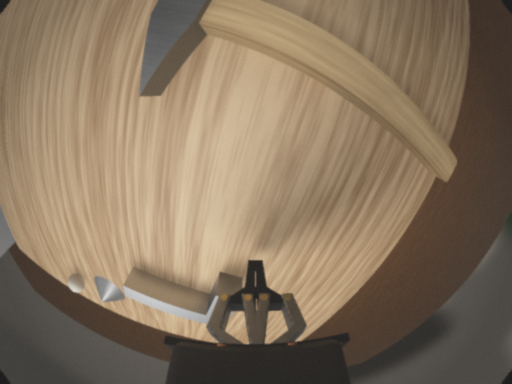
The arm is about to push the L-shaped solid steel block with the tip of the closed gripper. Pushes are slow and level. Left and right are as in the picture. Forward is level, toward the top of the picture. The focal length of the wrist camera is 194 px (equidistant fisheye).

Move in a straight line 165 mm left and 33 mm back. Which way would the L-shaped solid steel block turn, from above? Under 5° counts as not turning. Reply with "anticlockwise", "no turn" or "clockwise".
no turn

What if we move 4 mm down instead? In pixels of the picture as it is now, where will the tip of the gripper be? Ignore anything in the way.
[255, 261]

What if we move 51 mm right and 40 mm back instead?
[308, 289]

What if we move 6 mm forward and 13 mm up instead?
[255, 271]

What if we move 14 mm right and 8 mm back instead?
[272, 270]
